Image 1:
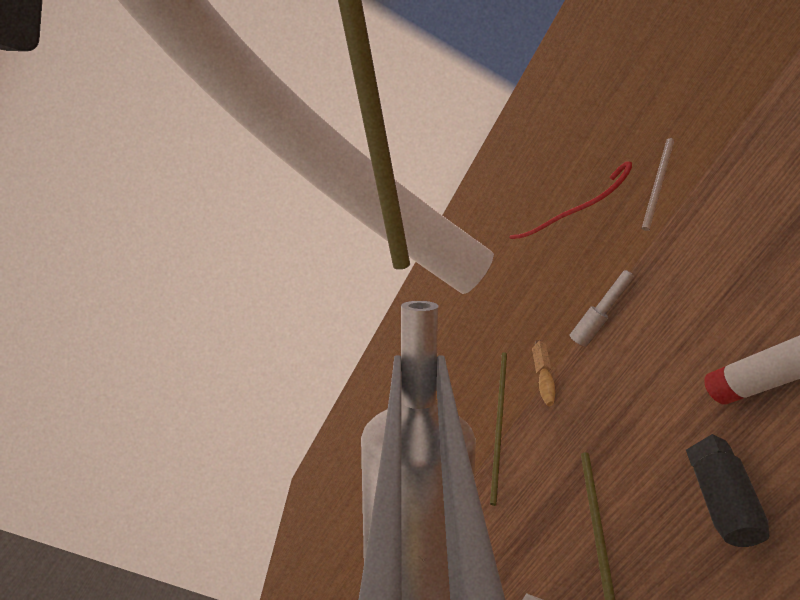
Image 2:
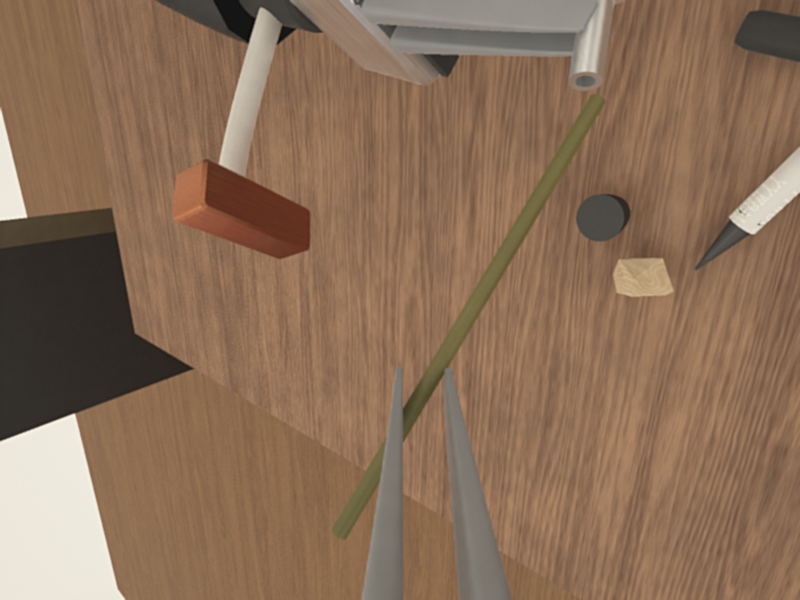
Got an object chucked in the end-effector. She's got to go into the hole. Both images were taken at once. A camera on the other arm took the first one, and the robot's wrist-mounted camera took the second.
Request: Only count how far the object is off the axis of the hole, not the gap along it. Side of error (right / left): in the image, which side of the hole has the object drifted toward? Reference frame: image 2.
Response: Right
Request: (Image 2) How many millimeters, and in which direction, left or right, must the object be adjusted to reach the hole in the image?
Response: 4.6 mm, left
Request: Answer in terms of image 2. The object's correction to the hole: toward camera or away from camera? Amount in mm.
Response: Away from camera, 7.2 mm.
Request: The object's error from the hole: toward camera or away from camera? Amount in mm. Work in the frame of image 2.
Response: Toward camera, 7.2 mm.
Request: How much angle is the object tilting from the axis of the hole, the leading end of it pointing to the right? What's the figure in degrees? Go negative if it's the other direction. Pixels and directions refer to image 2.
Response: 20.4
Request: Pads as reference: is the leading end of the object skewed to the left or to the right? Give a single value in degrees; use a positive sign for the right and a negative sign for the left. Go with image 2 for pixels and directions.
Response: 31.6
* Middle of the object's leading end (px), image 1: (401, 265)
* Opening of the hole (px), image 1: (419, 305)
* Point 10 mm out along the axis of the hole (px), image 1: (420, 272)
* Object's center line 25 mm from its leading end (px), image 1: (386, 187)
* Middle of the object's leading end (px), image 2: (597, 99)
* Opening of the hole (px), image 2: (585, 81)
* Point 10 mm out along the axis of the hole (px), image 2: (581, 109)
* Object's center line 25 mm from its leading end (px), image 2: (558, 165)
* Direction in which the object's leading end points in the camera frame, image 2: [0.52, -0.85, 0.07]
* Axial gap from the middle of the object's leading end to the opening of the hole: 11.0 mm
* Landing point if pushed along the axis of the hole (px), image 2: (602, 68)
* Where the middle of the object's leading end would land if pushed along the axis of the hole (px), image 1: (401, 299)
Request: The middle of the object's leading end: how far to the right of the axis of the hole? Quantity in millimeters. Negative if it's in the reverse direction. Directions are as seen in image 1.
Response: -5.5
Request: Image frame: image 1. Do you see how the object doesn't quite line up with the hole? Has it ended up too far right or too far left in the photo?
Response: It's ended up too far left.
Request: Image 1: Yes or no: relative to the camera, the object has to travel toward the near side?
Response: Yes
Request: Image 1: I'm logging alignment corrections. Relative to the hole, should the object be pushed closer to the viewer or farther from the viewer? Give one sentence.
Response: It should be pushed closer to the viewer.
